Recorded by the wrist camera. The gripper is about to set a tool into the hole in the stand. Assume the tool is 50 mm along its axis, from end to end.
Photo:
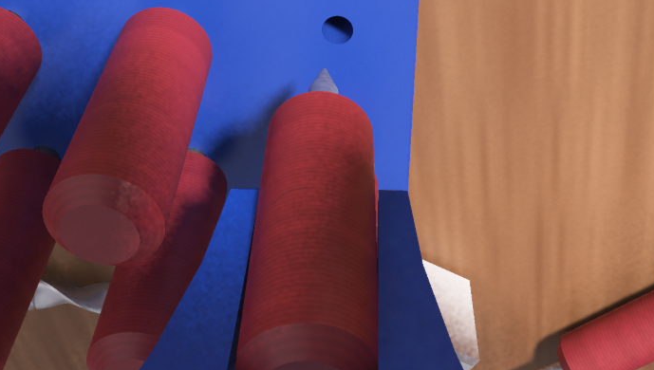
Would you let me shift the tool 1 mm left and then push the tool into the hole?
No. That move goes the wrong way. Shift the tool 1 mm right. Then push it straight in.

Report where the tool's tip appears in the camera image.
[324, 70]

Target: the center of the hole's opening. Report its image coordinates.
[337, 30]

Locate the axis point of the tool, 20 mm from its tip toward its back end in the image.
[319, 165]

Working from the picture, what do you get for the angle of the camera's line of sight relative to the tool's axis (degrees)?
29.6

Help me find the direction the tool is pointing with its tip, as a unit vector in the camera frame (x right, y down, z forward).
[-0.03, -0.63, 0.77]

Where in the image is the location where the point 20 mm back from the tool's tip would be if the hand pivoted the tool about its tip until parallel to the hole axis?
[317, 167]

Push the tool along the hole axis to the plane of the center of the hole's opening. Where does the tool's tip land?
[327, 29]
